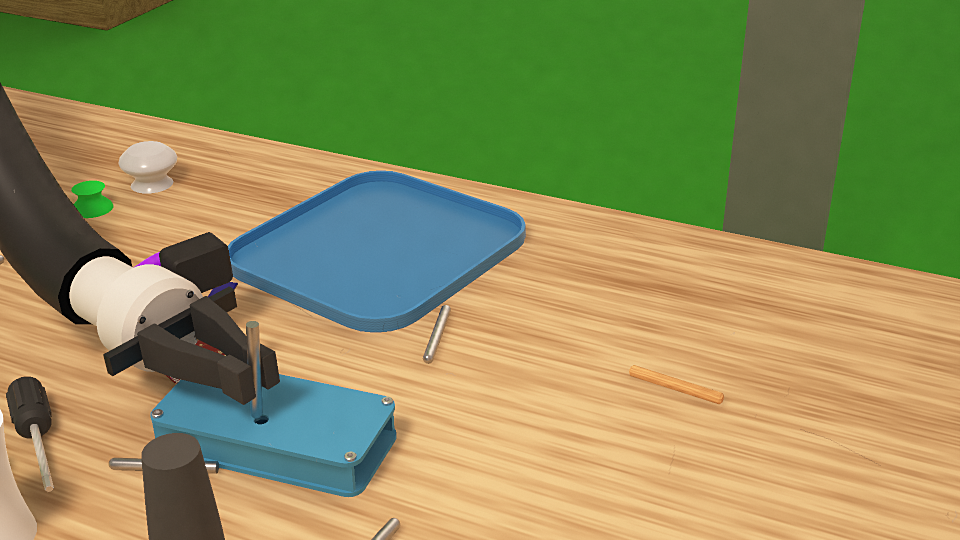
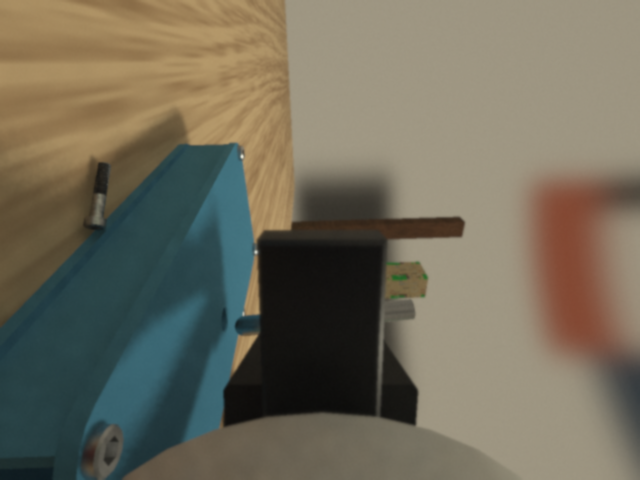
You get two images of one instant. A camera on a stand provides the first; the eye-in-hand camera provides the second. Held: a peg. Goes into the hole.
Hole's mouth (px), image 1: (261, 419)
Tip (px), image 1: (256, 417)
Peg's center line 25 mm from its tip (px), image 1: (255, 380)
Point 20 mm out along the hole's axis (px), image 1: (257, 391)
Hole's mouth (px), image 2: (224, 319)
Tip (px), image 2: (235, 326)
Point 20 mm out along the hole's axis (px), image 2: (283, 317)
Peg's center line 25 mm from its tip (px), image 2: (307, 319)
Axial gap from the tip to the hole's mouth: 3 mm
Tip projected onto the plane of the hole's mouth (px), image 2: (225, 327)
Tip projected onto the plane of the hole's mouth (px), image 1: (257, 421)
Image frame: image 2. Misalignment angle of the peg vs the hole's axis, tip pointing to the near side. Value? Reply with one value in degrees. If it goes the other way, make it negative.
1
